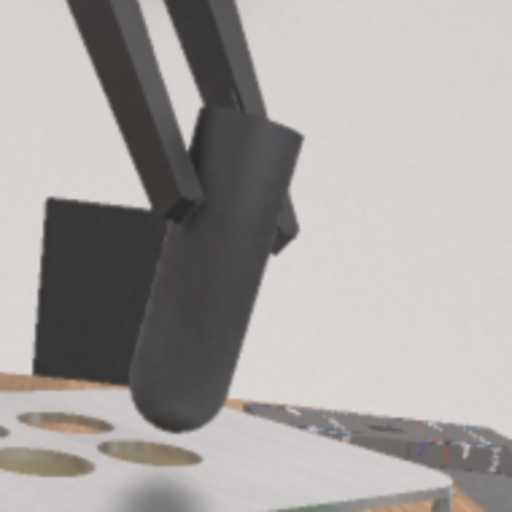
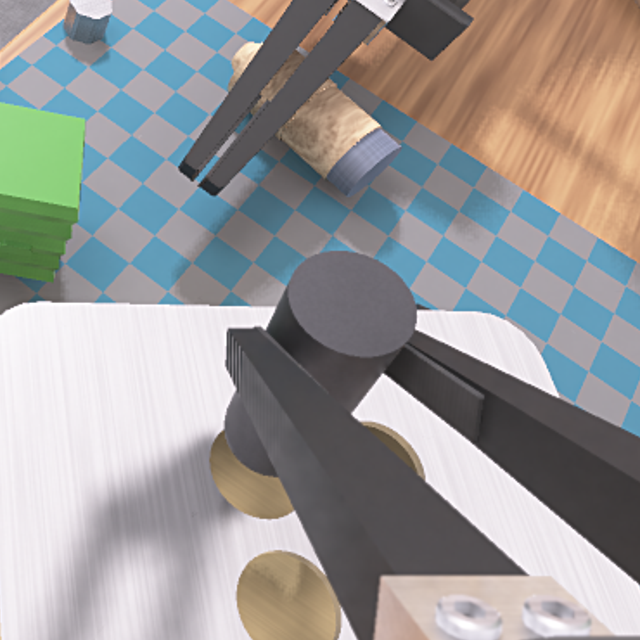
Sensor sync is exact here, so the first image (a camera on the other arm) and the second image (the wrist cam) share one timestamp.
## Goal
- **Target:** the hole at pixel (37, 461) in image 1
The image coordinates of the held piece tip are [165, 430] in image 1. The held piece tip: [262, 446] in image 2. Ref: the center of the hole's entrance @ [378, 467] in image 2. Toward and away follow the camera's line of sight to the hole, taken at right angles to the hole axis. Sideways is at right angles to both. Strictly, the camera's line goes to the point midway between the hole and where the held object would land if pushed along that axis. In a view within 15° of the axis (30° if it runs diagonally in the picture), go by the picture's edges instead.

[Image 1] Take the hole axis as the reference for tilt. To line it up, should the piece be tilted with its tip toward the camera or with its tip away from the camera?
Tilt it 4° with its tip away from the camera.
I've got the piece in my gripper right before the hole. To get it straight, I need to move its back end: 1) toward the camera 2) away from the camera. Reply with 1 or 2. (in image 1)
1
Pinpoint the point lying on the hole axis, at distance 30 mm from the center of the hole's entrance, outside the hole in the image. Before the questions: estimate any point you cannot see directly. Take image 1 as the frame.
[49, 325]
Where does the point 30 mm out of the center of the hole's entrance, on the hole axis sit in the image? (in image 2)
[443, 425]
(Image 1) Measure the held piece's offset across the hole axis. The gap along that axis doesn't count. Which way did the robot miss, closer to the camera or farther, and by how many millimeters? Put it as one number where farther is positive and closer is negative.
+20 mm
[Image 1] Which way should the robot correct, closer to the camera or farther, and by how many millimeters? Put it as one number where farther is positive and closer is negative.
-20 mm
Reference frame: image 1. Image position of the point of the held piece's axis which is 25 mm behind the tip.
[194, 326]
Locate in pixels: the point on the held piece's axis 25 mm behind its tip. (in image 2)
[288, 403]
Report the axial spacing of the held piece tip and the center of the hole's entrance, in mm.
6 mm
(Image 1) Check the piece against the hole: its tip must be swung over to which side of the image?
Right
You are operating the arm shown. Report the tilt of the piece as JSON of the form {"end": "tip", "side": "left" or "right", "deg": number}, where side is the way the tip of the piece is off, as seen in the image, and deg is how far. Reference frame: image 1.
{"end": "tip", "side": "left", "deg": 9}
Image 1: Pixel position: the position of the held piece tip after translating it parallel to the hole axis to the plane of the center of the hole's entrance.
[162, 456]
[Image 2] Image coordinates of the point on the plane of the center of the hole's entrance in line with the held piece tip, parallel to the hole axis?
[252, 455]
